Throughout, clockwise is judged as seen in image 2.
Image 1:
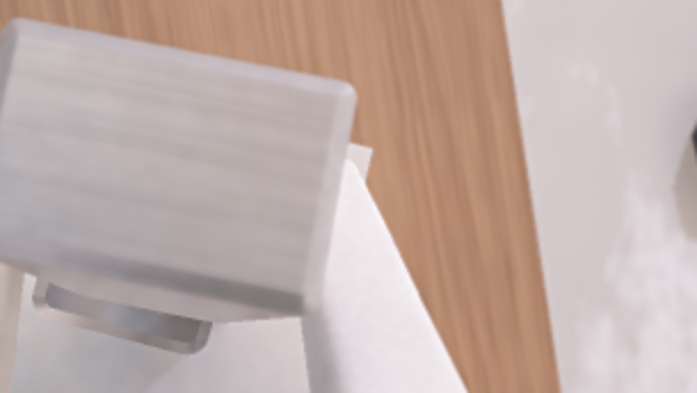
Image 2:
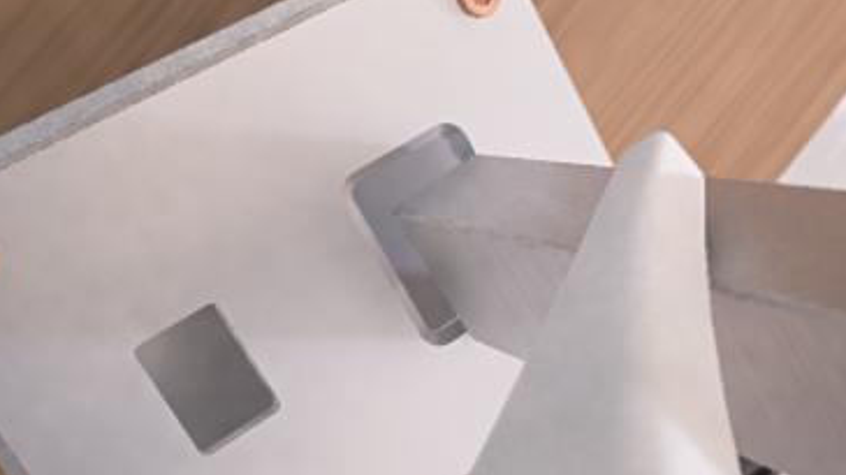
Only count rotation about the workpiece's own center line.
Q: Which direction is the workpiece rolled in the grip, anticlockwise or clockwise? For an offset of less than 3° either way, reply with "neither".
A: Clockwise
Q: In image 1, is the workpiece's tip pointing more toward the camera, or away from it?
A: Away
